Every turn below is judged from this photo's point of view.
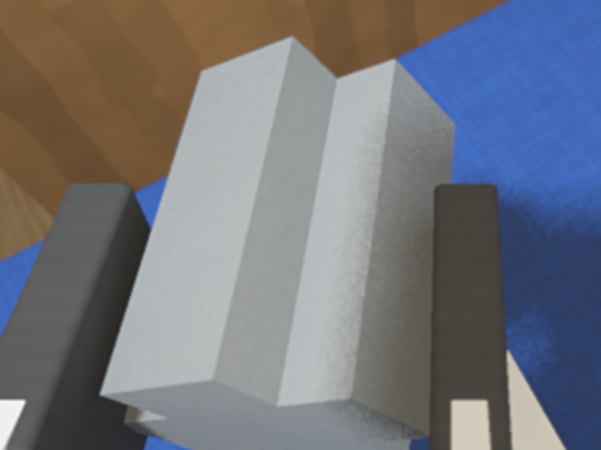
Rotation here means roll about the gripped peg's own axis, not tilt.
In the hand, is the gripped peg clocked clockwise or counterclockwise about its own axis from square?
Counterclockwise
